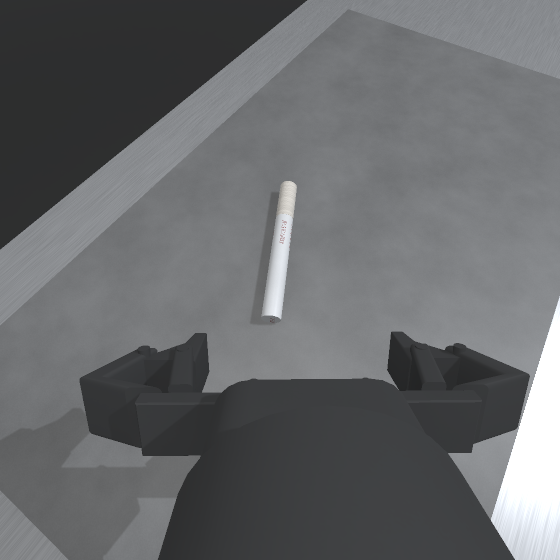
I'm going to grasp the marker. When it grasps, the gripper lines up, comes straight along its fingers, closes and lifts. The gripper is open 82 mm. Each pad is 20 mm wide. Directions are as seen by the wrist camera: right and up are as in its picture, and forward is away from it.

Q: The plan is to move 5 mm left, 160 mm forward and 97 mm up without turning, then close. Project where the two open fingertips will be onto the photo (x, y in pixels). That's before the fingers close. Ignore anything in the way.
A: (238, 209) and (328, 209)

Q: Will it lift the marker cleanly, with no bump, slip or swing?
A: Yes

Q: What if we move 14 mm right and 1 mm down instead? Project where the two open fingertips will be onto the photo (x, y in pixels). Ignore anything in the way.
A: (240, 355) and (420, 354)

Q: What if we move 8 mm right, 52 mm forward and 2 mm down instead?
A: (240, 337) and (376, 337)
